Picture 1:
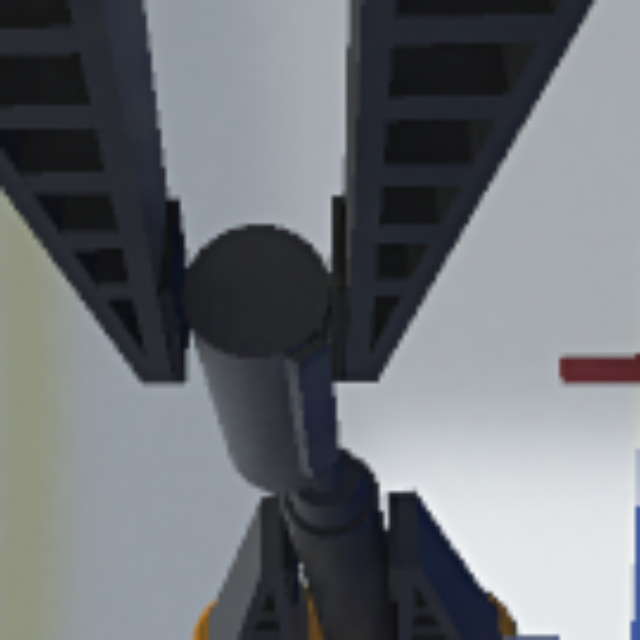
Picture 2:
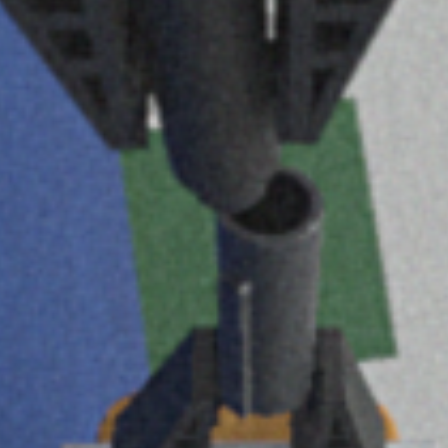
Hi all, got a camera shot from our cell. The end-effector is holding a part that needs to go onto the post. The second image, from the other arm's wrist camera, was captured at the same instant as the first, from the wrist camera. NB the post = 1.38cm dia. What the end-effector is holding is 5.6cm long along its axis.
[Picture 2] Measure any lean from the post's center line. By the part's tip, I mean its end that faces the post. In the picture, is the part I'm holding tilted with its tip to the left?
No
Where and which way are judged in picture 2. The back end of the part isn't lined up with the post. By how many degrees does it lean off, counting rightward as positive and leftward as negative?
-4.7°
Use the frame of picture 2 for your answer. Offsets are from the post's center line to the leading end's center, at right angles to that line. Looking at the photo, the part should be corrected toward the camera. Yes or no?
Yes
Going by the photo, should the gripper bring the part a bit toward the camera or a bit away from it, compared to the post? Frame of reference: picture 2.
A bit toward the camera, 1 mm.
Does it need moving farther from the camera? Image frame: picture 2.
No.
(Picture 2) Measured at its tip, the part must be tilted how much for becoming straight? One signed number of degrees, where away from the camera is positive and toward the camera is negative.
-7.5°
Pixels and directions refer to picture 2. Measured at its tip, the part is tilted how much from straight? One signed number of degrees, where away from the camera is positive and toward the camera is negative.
+7.5°
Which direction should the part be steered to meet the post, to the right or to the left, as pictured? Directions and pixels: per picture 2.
It should be steered to the left.
